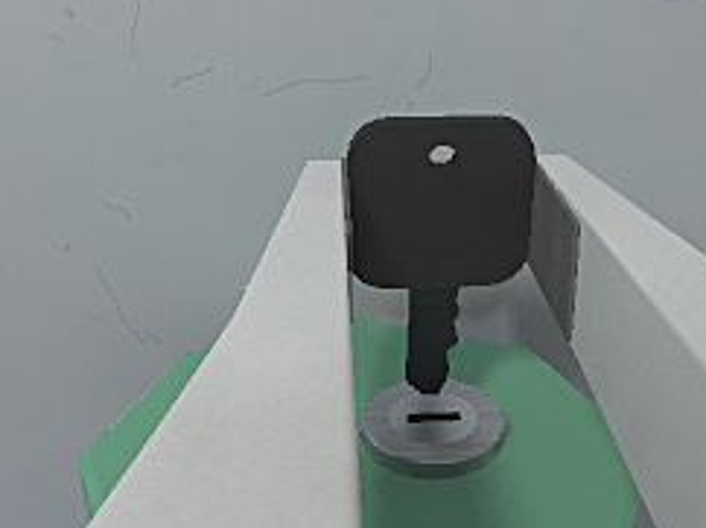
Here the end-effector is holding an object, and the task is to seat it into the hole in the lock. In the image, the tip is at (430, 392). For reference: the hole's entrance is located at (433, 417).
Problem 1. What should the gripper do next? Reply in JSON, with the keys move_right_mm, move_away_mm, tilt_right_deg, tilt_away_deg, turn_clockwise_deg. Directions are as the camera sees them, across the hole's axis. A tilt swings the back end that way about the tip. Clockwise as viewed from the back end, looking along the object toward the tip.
{"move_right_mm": 0.8, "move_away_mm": -5.1, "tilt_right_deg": 0, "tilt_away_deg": 0, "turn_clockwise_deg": 0}
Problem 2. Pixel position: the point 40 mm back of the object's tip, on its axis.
(440, 179)
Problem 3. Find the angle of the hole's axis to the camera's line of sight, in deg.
51°
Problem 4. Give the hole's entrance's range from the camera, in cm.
16.6 cm
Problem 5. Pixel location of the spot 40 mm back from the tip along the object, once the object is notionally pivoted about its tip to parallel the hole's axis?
(440, 179)
